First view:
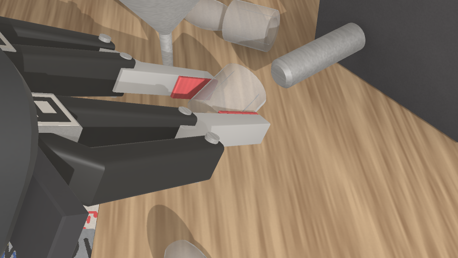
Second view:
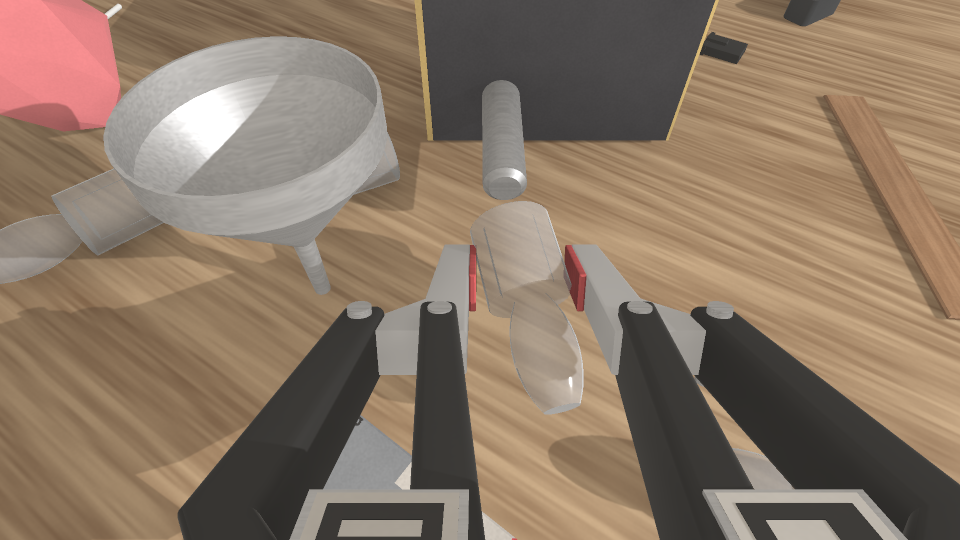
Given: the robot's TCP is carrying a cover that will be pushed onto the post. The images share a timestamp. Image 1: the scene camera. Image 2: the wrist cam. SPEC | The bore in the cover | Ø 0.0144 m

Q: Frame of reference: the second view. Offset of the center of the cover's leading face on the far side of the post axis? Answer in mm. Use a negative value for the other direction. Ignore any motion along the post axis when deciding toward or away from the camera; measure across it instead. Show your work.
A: The second view: leading end at (508, 224), post at (505, 188)
The first view: leading end at (245, 84), post at (278, 75)
Let g be the gap along the axis, d the offset away from the second view's camera, and s the offset to the right in the second view
s ≈ 0.6 mm
In the second view it looks 9.8 mm out along the axis: 0.69 g + 0.72 d = 9.8
In the first view it looks -2.9 mm across the axis (down is positive): 0.72 d + 0.69 s = -2.9
Solving: g = 19.0 mm, d = -4.6 mm
Final answer: -4.6
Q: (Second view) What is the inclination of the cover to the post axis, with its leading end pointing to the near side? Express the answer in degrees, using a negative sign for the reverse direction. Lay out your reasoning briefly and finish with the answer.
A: If it were straight, the cover would be seen about 48° from end-on
It's seen about 60° from end-on
Its tail end leans 60 - 48 = 12° to the far side, so its leading end points to the near side
Final answer: 12
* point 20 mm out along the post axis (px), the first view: (242, 93)
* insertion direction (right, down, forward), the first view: [0.79, -0.43, 0.45]
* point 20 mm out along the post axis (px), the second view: (507, 238)
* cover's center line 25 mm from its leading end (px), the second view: (532, 306)
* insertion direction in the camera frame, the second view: [0.00, -0.79, 0.62]
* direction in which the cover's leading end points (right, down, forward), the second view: [-0.21, -0.86, 0.46]
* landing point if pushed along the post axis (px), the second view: (506, 177)
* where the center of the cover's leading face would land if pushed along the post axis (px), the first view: (279, 67)
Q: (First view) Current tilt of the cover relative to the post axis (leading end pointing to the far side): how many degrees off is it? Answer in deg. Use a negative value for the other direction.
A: 1
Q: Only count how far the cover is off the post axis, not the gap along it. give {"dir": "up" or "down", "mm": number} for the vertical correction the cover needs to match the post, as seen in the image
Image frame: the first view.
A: {"dir": "down", "mm": 3.0}
